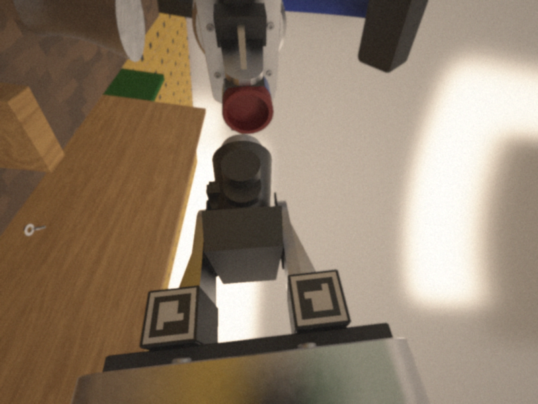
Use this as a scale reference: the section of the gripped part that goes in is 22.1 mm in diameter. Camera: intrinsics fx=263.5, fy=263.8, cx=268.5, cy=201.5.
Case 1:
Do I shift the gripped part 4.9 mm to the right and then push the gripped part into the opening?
No. Swing the gripped part's back end 6.1 degrees nearer to the camera, pivoting on its tip. Then make that move, and guide it straight in.

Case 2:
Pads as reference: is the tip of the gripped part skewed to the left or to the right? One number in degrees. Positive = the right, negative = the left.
+0.9

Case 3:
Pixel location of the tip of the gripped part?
(241, 148)

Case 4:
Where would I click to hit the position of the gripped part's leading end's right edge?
(261, 147)

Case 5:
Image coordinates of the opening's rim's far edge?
(248, 130)

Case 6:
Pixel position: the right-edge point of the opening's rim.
(268, 113)

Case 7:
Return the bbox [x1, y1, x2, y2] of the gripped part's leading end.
[221, 134, 261, 160]

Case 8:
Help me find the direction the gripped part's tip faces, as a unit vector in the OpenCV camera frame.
[-0.09, -0.87, 0.49]

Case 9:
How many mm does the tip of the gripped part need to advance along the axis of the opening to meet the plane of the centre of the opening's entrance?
28.1 mm

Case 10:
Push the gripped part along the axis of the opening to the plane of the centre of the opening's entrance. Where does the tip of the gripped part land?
(239, 115)

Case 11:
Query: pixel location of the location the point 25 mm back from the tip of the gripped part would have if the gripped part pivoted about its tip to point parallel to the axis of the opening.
(243, 185)
